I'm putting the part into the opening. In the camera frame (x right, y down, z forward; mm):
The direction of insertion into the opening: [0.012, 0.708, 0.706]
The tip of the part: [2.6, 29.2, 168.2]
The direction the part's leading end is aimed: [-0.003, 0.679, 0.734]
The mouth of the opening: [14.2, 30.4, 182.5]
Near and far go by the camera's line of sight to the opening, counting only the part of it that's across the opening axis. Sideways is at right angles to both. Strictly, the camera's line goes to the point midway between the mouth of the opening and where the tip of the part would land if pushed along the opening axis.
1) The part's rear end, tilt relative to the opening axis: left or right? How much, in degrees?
Right, 1°
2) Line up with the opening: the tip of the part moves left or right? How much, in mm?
Right, 11 mm
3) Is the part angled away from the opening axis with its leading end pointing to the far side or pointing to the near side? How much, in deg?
Far side, 2°
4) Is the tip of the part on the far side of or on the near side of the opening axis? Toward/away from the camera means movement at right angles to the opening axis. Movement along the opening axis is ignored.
Near side
